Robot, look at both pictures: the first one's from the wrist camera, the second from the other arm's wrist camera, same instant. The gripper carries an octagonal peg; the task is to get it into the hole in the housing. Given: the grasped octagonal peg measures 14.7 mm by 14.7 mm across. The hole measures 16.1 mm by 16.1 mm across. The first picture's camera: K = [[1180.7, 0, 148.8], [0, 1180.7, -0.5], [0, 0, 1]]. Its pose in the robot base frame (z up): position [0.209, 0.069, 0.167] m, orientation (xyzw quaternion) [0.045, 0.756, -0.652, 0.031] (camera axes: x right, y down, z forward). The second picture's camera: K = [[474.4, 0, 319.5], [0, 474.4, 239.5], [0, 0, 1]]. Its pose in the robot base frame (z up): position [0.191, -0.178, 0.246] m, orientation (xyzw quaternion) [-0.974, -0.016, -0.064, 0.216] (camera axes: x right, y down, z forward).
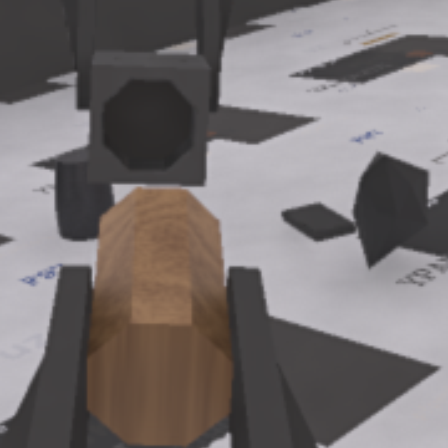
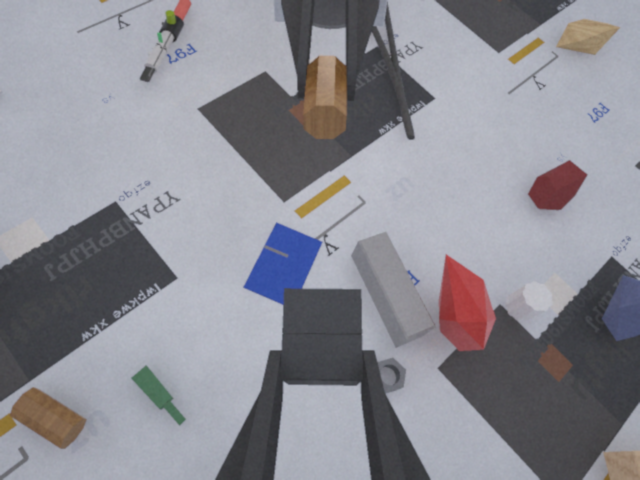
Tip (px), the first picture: (159, 240)
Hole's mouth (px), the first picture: (148, 126)
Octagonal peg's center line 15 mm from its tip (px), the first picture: (159, 309)
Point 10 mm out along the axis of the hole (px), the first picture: (150, 136)
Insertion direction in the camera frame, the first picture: [-0.02, -0.06, 1.00]
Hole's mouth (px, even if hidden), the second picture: (323, 297)
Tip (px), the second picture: (324, 122)
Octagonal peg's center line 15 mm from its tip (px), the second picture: (325, 95)
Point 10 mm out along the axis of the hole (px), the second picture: (323, 264)
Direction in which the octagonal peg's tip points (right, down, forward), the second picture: [-0.04, 0.81, -0.58]
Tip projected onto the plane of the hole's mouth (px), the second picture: (322, 300)
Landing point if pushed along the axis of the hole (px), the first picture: (149, 147)
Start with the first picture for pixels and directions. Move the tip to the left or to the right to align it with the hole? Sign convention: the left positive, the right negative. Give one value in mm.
+0.1
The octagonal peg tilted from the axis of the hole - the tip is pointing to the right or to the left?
Right
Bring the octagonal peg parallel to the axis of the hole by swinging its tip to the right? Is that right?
No
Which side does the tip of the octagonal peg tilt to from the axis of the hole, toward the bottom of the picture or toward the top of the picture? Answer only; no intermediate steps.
Up
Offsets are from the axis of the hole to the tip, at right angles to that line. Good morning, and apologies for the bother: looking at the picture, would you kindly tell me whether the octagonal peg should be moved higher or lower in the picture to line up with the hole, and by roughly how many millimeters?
Higher, by 3.8 mm
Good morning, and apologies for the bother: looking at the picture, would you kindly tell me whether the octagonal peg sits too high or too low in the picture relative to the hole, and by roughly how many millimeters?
Too low, by 3.8 mm
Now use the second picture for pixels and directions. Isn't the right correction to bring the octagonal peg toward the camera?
Yes
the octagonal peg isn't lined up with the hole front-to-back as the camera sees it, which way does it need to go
forward, toward the camera
